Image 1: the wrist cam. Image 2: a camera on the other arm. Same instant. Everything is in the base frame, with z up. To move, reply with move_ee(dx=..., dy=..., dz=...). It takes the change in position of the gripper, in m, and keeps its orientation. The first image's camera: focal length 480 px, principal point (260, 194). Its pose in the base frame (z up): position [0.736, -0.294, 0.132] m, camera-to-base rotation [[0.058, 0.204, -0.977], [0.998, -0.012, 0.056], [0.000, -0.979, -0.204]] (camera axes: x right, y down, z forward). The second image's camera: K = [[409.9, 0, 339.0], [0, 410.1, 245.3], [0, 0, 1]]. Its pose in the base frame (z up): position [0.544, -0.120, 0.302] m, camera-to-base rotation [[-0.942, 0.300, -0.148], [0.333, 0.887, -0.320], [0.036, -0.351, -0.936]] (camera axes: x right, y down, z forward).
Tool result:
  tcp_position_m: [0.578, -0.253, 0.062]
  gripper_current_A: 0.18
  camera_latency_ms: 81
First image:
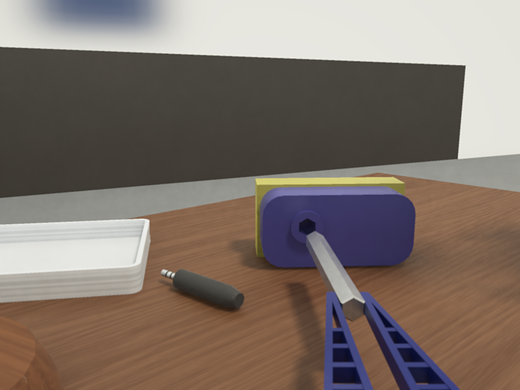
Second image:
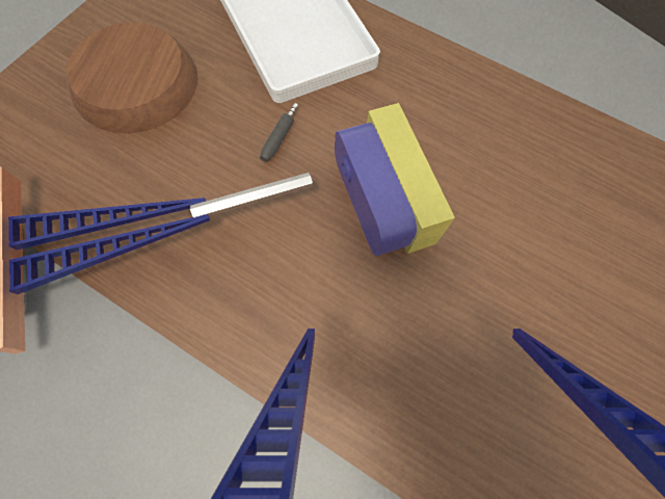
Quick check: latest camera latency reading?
81 ms
